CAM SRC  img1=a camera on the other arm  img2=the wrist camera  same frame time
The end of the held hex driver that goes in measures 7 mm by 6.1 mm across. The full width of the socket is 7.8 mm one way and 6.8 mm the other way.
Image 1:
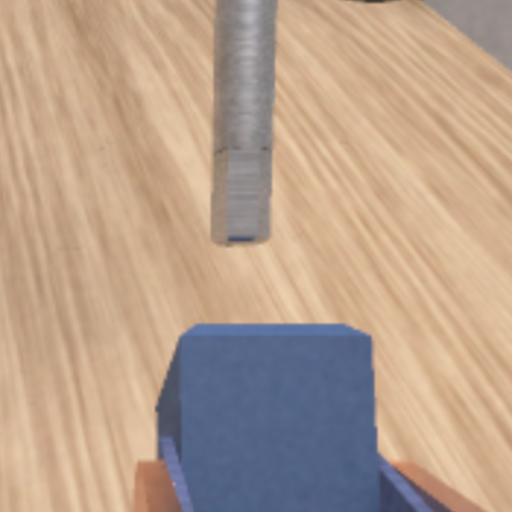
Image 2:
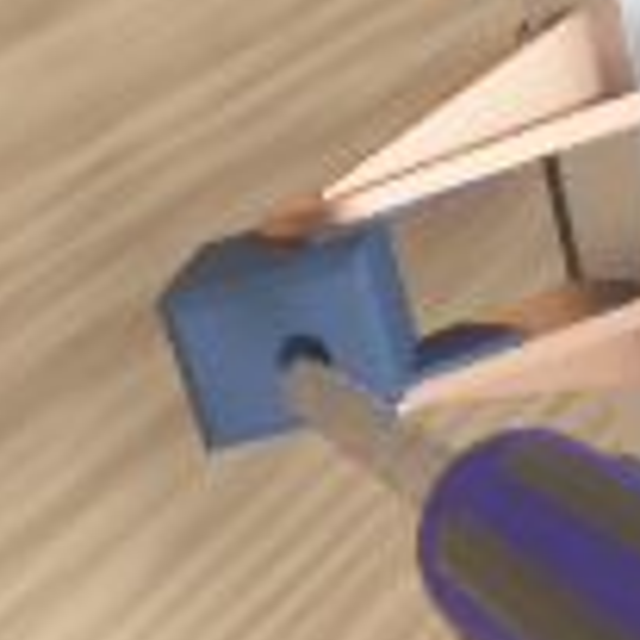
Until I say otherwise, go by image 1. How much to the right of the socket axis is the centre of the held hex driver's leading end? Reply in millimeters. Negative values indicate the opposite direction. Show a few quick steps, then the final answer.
Tip at [240, 243], socket at [240, 351]
Gap along the axis ≈ 12.8 mm
Pushed straight in, it lands at [242, 347]
Its miss has a component of 2.9 px right
Scale that way ≈ 8.6 px/mm
Offset = 2.9 / 8.6 = 0.3 mm
=> 0.3
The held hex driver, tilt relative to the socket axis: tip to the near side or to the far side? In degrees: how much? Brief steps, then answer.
Tip at [240, 243]
20 mm back along its center line: [244, 59]
If it were straight, that would be at [235, 89]
The difference has a component of 37.4 px to the near side
At about 5.61 px/mm, that's 37.4 / 5.61 = 6.7 mm
Its tail end leans asin(6.7 / 20) = 20° that way, so its tip points to the far side
=> 20 degrees to the far side
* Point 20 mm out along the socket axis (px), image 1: [235, 194]
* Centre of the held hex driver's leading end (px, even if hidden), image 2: [305, 385]
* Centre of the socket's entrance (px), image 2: [302, 363]
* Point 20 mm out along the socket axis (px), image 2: [286, 404]
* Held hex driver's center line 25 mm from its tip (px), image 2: [360, 424]
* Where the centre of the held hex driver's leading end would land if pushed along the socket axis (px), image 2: [314, 360]
